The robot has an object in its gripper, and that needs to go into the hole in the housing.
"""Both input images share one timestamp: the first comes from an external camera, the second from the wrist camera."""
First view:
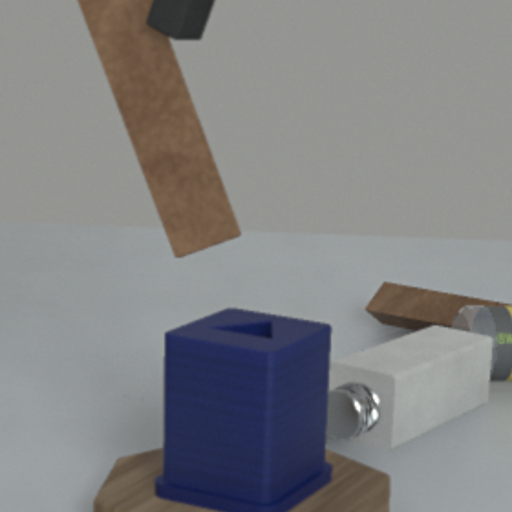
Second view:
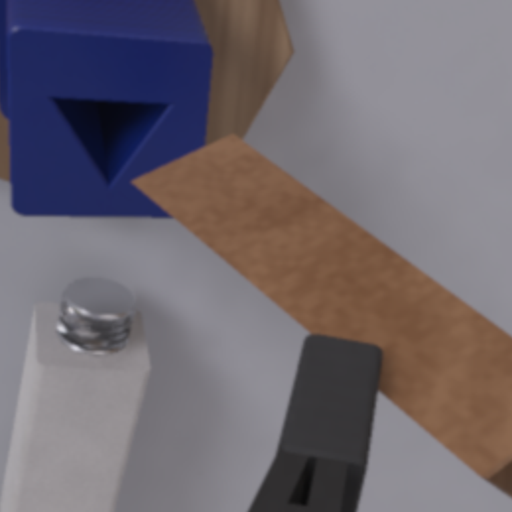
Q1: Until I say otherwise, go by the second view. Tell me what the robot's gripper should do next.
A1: Tilt the object's rear end 24.1° left and 3.9° to the near side, pivoting on its tip. Roll it 16.5° clockwise, as seen from its rear end. Shift the object 10 mm left. Then push it straight in.
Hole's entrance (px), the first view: x=250, y=328
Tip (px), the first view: x=214, y=245
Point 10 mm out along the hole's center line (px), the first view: x=251, y=288
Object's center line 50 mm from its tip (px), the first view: x=138, y=44
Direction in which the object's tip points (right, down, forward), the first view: [0.33, 0.93, 0.18]
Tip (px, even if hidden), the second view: x=188, y=182
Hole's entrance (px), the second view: x=111, y=131
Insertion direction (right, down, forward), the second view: [-0.35, -0.58, 0.74]
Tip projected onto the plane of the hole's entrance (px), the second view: x=173, y=123
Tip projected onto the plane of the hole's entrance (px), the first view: x=212, y=324
